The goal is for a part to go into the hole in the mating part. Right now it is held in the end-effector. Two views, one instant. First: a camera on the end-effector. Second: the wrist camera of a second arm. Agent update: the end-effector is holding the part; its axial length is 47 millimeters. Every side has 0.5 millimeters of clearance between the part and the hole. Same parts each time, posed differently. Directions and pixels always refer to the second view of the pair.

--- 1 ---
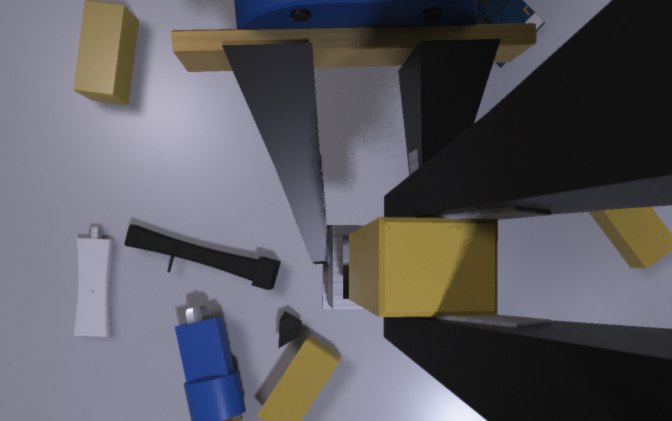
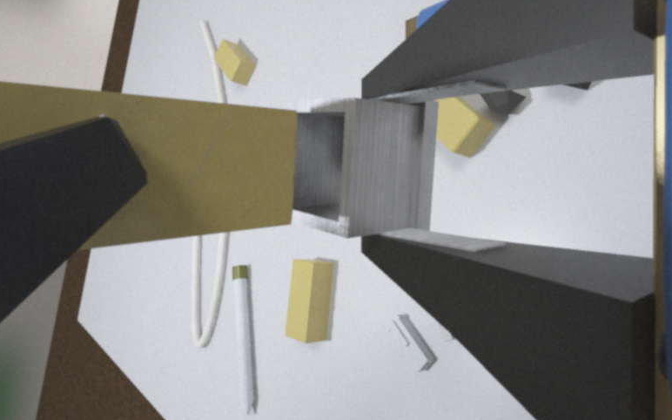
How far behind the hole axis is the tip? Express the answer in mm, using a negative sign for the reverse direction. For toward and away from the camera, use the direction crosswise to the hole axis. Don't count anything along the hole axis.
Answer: 0.0
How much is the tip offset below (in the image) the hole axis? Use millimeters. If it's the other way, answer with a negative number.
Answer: 0.0
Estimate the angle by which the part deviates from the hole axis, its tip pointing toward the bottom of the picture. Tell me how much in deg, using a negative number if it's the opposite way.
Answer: 0
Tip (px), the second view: (272, 164)
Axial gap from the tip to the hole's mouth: 10.3 mm

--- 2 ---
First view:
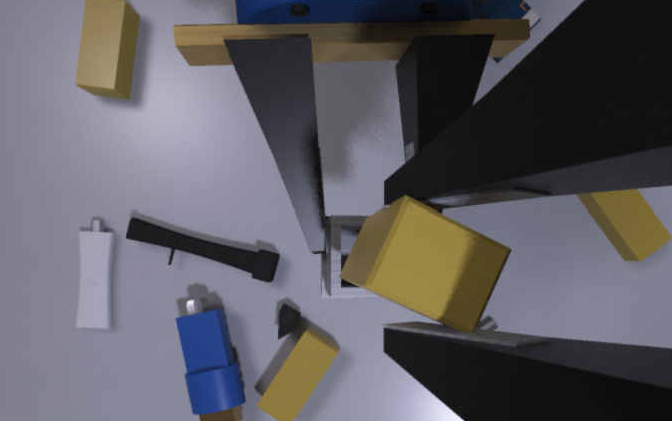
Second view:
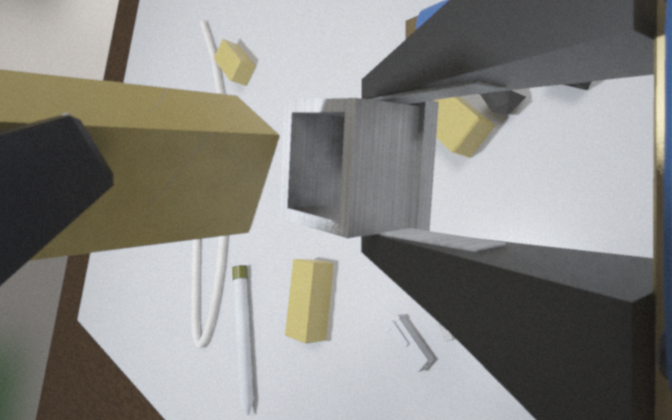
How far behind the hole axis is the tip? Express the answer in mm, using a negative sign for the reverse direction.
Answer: 2.3
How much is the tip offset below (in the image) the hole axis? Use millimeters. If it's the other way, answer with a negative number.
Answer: -0.2
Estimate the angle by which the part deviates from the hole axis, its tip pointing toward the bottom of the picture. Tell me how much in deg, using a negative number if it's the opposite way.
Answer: 0
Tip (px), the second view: (247, 163)
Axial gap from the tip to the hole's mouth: 14.4 mm

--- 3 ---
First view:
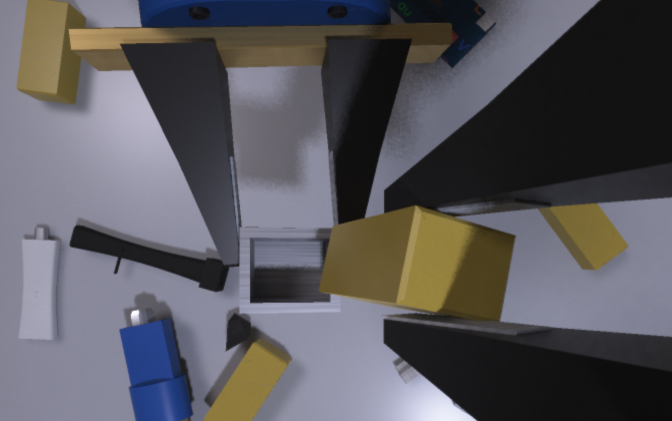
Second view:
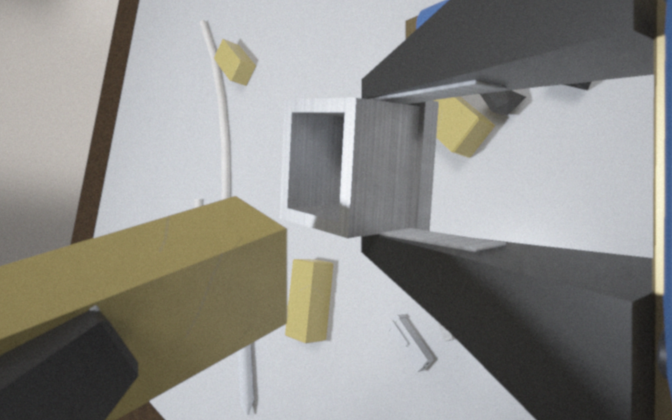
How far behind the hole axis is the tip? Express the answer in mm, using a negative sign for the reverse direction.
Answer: 3.0
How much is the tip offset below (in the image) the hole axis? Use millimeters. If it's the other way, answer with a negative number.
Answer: 17.6
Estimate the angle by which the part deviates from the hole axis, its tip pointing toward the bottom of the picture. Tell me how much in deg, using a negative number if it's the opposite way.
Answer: -12
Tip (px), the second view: (264, 256)
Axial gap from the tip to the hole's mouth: 11.6 mm

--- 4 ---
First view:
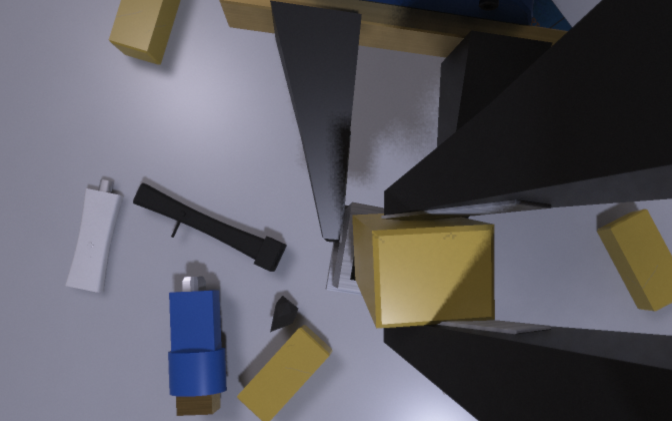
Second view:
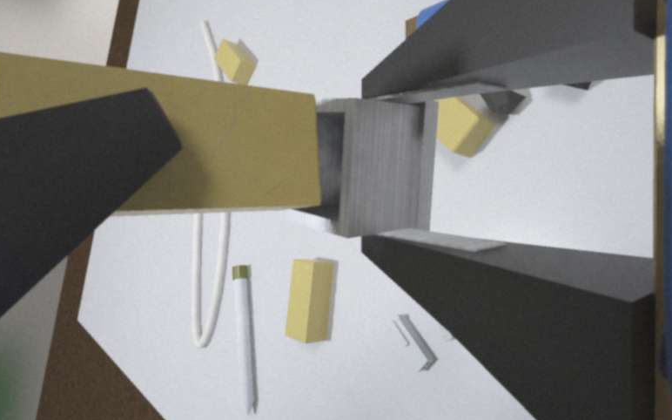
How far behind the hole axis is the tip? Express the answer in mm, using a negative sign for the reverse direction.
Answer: -1.9
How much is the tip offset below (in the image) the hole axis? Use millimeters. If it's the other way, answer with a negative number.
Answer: -1.6
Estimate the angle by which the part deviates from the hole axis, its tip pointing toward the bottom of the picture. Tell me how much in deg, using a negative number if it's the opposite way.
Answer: 2
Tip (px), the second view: (299, 155)
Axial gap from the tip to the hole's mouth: 5.1 mm
